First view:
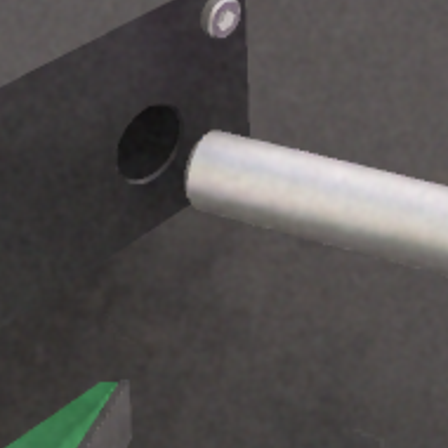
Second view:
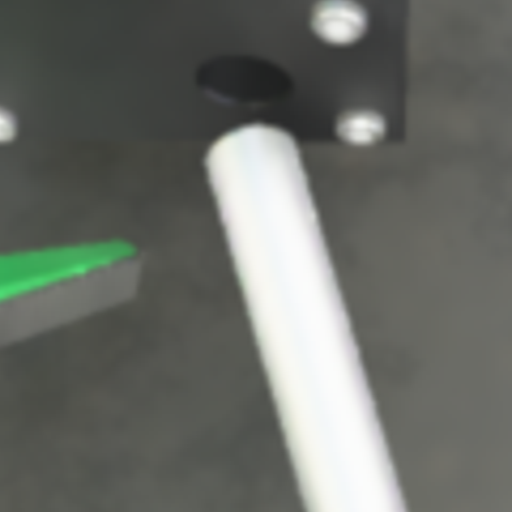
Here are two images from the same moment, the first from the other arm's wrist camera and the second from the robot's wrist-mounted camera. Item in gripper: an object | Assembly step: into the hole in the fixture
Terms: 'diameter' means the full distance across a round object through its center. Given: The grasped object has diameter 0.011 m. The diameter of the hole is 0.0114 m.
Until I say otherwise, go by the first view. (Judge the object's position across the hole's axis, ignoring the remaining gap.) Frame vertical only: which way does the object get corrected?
Toward the bottom
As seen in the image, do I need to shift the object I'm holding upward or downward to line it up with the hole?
downward
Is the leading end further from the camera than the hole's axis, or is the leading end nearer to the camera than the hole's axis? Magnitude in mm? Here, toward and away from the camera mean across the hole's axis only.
0 mm
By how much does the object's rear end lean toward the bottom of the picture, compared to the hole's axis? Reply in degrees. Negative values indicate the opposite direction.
-16
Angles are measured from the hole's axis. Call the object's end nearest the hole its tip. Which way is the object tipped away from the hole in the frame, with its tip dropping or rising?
dropping
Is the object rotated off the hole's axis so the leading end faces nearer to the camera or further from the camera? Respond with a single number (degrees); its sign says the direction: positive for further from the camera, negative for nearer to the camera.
-9
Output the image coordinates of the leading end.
(200, 168)
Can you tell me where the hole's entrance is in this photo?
(150, 144)
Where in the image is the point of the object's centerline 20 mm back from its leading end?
(337, 203)
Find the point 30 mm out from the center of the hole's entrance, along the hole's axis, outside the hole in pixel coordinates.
(312, 246)
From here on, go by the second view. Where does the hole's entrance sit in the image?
(244, 82)
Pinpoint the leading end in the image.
(248, 148)
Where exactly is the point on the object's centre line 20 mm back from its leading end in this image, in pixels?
(291, 291)
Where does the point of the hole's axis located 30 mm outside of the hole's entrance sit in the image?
(234, 311)
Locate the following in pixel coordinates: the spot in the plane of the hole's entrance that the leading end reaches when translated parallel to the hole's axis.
(251, 81)
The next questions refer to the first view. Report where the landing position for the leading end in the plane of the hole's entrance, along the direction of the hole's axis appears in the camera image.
(155, 140)
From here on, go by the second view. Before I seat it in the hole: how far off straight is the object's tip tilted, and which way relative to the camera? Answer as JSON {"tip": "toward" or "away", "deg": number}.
{"tip": "away", "deg": 7}
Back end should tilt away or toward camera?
away
